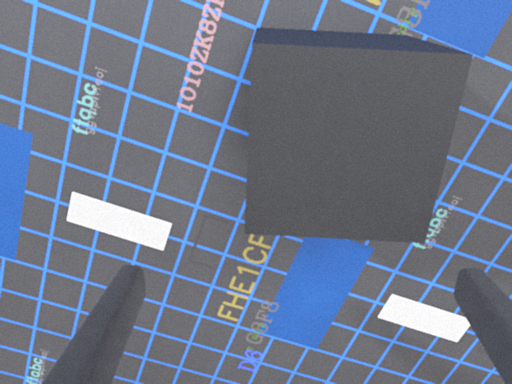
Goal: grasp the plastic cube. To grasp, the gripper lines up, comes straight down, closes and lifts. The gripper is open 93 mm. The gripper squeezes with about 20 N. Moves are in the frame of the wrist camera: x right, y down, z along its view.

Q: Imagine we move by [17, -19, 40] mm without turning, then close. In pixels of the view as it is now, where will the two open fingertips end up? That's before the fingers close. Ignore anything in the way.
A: [214, 211] and [451, 212]

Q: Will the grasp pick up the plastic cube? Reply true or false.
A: false
